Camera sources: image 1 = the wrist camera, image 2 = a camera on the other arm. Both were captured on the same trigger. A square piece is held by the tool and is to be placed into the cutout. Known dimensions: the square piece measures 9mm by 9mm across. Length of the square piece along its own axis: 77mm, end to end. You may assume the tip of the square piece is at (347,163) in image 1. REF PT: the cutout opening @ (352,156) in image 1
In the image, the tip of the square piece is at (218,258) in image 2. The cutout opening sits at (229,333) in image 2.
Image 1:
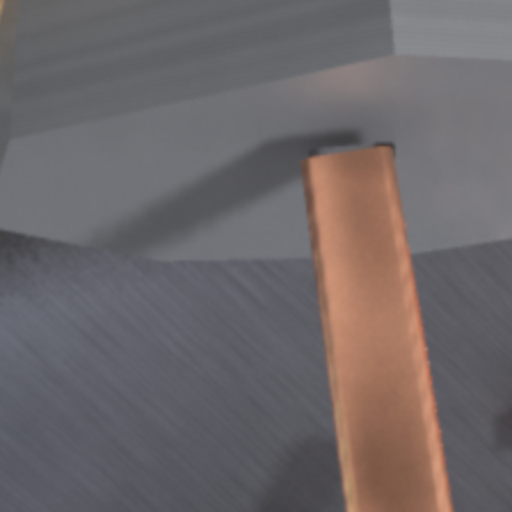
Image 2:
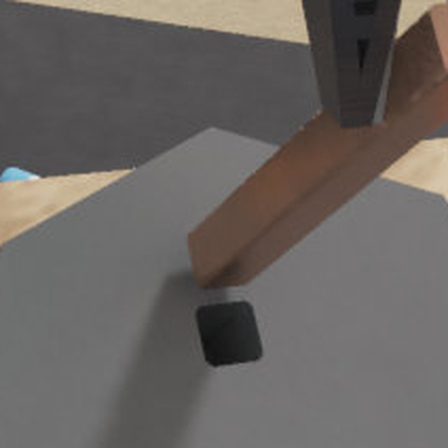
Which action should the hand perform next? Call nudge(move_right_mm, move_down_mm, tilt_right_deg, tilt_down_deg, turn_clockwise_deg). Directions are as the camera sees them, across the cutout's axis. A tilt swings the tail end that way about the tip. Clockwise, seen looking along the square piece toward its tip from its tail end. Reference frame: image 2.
nudge(2.7, 10.3, -4, 1, 0)
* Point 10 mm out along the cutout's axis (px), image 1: (359,250)
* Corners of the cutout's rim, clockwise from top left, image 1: (306,149), (395,141), (395,162), (312,170)
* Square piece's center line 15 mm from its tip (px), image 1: (371,320)
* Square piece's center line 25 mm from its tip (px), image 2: (287,198)
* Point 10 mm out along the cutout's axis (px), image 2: (251,313)
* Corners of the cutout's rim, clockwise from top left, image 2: (193,307), (251,299), (265,360), (206,368)
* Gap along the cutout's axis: 3.3 mm
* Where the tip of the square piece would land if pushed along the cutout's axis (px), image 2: (211,265)
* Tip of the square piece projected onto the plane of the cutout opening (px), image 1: (345,130)
